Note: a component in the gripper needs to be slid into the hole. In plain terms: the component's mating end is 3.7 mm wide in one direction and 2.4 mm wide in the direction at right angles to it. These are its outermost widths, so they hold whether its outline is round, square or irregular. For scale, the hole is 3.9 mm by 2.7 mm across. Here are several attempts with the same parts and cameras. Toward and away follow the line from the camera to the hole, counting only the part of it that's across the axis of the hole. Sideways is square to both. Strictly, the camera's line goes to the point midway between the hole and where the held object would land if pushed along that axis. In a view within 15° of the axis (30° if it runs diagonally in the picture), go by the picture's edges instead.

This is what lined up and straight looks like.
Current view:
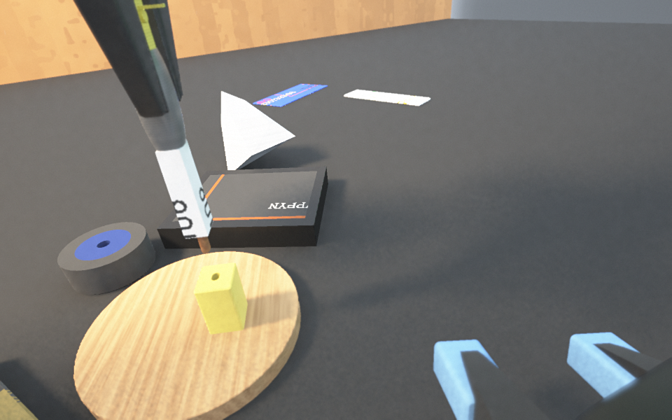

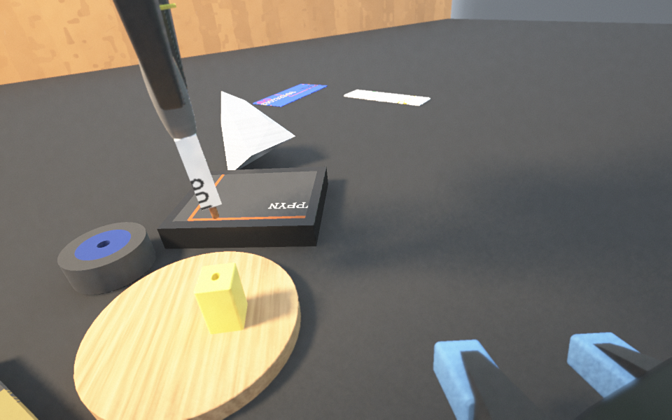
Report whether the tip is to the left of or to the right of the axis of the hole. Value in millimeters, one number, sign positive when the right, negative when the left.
5.9

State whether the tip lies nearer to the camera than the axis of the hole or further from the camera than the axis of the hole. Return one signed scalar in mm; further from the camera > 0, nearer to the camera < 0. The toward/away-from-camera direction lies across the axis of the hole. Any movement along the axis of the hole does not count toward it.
17.3

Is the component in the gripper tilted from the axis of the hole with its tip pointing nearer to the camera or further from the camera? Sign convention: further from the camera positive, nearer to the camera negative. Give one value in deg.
13
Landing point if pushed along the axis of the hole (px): [223, 243]

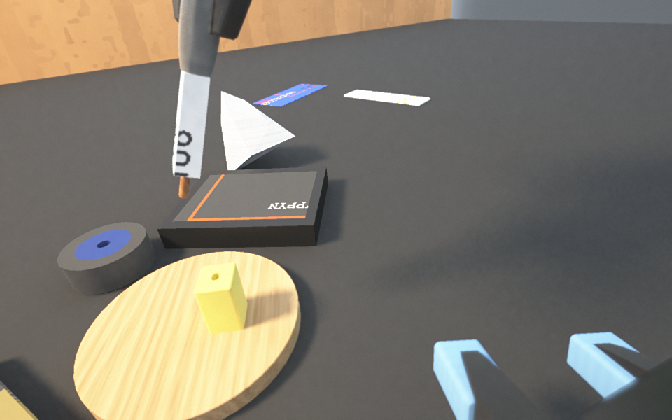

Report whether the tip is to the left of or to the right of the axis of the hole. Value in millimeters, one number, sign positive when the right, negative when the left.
-1.2

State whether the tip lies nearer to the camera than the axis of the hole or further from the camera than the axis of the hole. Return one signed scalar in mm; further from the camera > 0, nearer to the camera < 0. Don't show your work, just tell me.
2.5
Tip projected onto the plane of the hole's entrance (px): [210, 273]

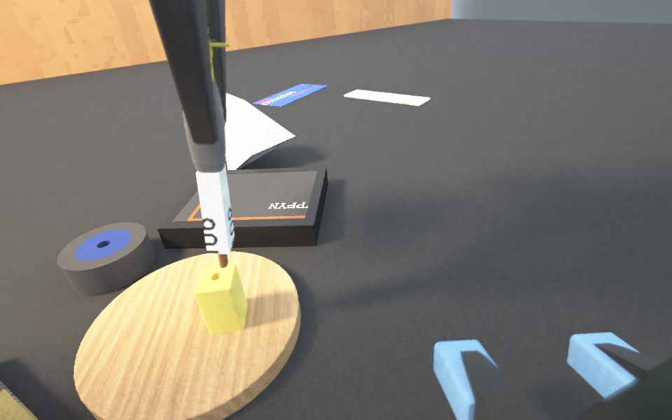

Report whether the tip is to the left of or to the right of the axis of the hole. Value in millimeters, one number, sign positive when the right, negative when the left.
3.6
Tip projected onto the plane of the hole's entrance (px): [226, 273]

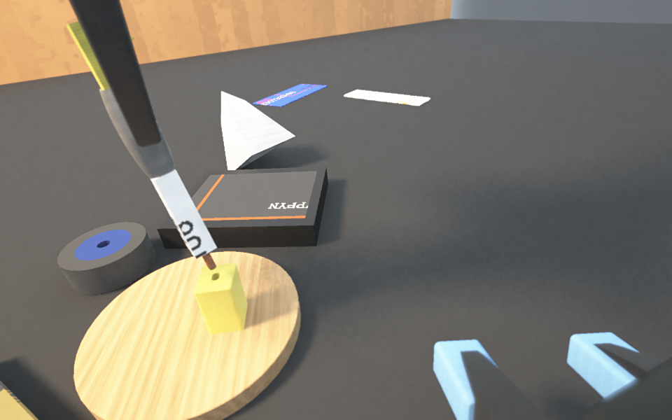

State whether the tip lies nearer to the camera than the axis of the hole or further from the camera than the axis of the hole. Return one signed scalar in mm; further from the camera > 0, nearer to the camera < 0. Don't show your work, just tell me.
-1.0
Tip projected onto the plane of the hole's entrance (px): [216, 278]
